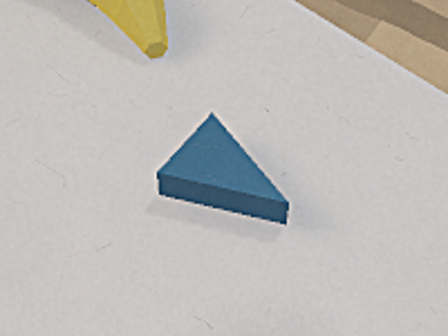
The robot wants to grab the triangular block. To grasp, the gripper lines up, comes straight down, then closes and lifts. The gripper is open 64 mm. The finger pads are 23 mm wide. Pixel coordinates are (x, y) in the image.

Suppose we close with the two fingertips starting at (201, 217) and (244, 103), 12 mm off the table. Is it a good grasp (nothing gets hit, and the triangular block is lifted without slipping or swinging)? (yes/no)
yes
